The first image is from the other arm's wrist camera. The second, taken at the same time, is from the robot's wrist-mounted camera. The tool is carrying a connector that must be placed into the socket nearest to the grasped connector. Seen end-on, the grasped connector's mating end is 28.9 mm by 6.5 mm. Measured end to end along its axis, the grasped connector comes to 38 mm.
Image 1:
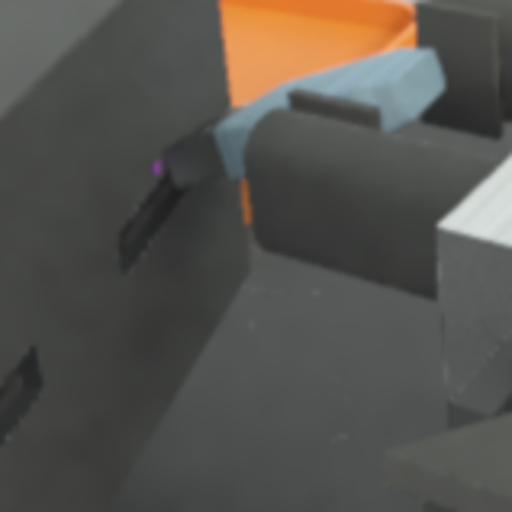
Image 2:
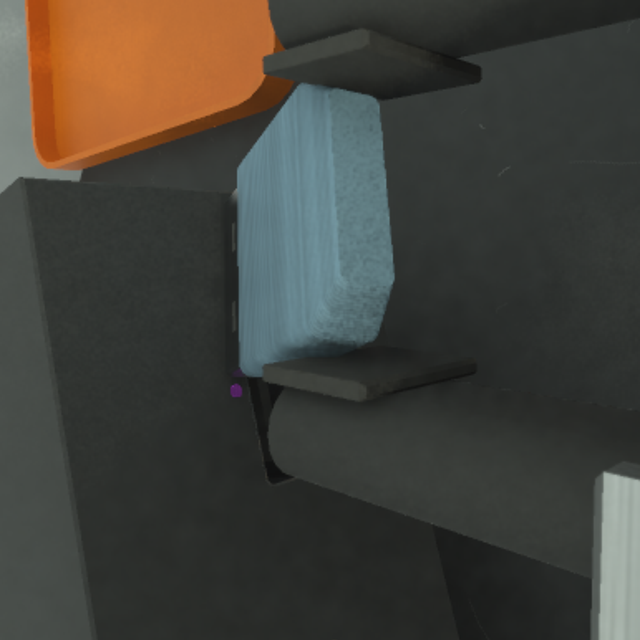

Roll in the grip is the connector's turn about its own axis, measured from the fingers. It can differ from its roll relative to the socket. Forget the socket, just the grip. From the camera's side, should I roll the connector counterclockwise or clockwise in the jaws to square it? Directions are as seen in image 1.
counterclockwise
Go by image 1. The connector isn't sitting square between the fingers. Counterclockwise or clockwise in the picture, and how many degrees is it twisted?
Clockwise, 7°
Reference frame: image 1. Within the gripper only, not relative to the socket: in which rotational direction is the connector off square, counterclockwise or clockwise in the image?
Clockwise
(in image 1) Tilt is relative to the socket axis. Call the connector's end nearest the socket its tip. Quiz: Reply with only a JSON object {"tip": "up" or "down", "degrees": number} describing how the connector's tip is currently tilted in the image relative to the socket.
{"tip": "down", "degrees": 19}
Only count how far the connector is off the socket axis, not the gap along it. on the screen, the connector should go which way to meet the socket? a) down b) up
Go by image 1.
a
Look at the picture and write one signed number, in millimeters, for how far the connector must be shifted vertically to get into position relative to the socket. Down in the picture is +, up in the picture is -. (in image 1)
+9.7 mm
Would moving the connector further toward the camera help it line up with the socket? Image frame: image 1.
Yes
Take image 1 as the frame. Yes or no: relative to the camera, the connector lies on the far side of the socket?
Yes
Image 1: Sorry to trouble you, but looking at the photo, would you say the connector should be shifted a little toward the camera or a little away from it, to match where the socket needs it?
toward
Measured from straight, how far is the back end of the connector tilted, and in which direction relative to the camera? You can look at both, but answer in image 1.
6°, toward the camera
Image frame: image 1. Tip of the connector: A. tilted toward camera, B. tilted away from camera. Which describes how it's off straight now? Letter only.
B
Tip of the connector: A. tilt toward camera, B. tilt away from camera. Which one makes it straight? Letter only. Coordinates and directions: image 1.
A
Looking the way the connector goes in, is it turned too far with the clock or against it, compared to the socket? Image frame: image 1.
With it
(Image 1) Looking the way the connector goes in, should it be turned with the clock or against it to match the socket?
Against it
